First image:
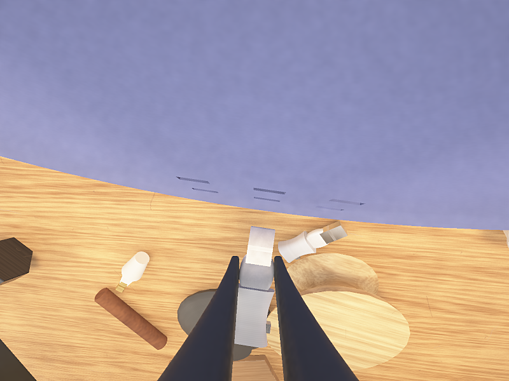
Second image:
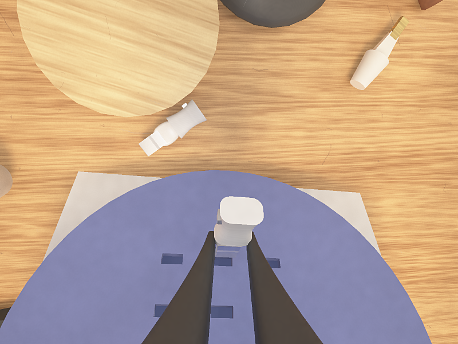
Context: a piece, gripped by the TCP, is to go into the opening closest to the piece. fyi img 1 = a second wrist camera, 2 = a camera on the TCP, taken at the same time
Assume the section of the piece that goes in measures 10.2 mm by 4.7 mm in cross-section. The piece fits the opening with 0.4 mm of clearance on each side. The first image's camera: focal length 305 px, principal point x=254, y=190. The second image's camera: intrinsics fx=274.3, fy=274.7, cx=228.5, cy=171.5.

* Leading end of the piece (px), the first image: x=263, y=227
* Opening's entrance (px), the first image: x=267, y=199
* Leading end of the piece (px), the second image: x=225, y=252
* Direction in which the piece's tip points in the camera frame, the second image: [-0.15, 0.59, 0.80]
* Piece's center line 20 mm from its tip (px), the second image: x=231, y=236
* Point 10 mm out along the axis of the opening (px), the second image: x=224, y=254
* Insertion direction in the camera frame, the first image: [0.14, -0.98, 0.14]
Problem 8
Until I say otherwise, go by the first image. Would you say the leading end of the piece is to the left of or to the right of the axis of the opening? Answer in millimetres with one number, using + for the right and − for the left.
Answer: 0.0
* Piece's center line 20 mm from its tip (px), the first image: x=256, y=276
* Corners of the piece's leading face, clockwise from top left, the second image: x=215, y=248, x=234, y=249, x=234, y=257, x=215, y=256
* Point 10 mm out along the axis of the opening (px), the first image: x=263, y=222
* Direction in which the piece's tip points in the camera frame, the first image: [0.15, -0.98, 0.14]
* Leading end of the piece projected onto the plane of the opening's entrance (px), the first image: x=267, y=199
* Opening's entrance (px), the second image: x=222, y=260
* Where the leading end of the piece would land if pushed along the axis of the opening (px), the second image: x=222, y=261
